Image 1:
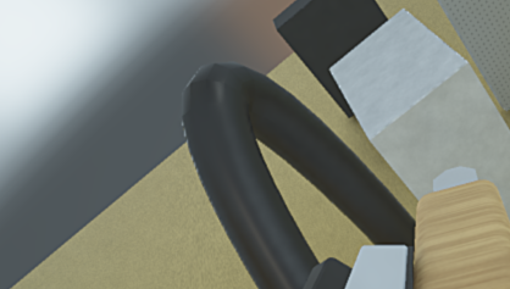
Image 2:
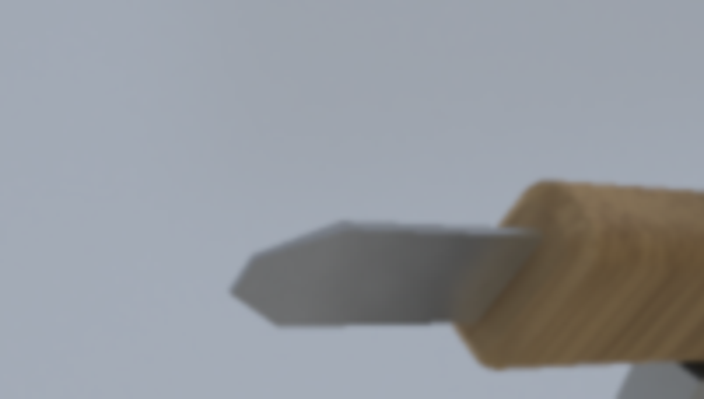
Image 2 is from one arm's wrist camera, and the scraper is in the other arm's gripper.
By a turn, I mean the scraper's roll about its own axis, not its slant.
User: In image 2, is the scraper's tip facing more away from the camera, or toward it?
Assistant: Toward
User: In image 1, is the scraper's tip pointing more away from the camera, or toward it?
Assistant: Away
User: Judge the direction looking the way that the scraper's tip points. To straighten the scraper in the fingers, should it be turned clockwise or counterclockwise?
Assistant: Clockwise
